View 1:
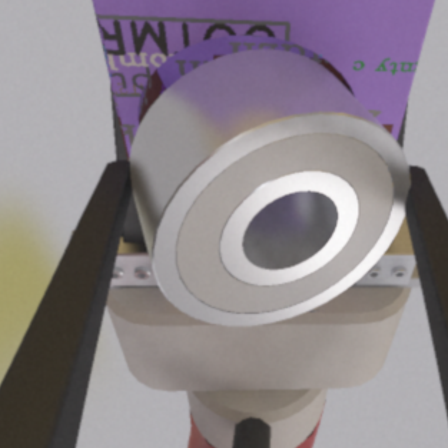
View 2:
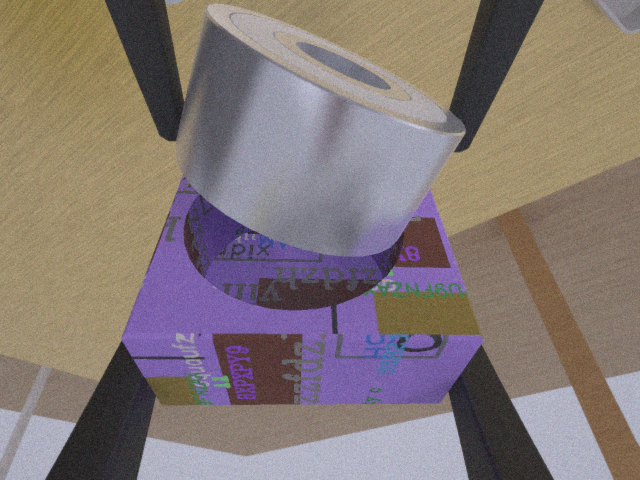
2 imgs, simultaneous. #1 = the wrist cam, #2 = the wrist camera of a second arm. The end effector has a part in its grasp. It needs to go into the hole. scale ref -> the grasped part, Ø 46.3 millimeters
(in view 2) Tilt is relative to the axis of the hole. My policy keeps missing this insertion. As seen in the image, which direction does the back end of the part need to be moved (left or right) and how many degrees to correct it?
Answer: Left, 19.8 degrees
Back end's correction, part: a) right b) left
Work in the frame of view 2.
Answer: b
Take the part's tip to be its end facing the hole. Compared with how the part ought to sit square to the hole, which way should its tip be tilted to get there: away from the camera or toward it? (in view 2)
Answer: Away from the camera
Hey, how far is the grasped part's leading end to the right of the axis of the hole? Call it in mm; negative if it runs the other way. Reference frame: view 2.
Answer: 0.1
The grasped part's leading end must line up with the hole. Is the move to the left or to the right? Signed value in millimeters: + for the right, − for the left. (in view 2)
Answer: -0.1
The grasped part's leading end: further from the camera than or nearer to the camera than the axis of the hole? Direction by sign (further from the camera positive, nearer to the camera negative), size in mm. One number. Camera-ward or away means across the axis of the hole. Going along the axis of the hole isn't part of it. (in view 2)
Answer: 1.2
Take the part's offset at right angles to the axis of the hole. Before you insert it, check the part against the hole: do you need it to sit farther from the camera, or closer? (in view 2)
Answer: Closer
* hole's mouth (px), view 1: (250, 126)
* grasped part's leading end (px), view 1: (249, 156)
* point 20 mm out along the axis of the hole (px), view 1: (247, 199)
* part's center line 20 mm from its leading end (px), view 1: (286, 221)
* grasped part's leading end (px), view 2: (297, 178)
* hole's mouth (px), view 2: (296, 219)
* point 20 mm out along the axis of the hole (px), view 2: (297, 137)
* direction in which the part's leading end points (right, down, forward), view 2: [-0.39, 0.77, 0.51]
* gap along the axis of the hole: 9.9 mm
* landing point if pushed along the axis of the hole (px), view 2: (296, 215)
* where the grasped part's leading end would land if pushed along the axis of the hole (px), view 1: (250, 122)
